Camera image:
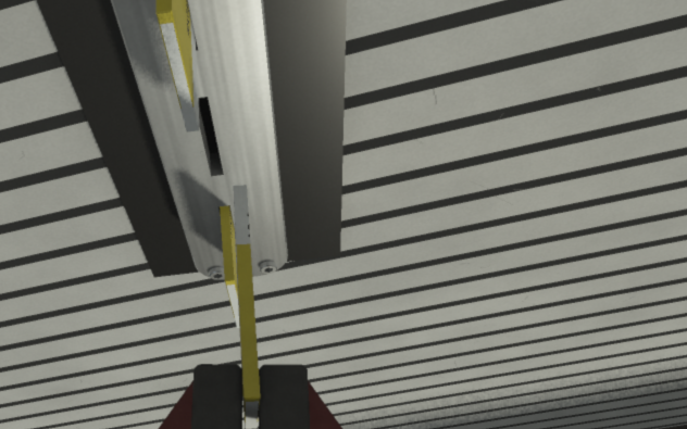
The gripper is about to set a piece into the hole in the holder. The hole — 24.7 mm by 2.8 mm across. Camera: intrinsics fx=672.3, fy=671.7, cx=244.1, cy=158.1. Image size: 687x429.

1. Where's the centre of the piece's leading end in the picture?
(240, 218)
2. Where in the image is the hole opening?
(209, 139)
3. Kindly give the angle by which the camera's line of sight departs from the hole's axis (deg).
49
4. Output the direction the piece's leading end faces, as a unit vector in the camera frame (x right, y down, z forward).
[-0.05, -0.86, 0.51]
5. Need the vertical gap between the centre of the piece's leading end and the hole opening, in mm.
25.3
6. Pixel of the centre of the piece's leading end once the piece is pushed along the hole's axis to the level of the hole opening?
(230, 109)
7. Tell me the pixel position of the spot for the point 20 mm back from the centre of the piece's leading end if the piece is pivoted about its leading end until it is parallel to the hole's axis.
(250, 327)
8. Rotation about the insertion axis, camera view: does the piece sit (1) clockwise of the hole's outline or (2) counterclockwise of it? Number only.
1
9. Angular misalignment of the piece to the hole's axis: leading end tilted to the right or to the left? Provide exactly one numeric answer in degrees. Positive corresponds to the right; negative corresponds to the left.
1
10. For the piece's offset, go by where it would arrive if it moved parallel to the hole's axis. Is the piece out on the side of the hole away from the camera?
No
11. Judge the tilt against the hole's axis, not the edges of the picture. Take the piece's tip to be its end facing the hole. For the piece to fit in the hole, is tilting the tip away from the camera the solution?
Yes
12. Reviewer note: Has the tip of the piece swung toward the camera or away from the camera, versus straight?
The tip has swung 8° toward the camera.
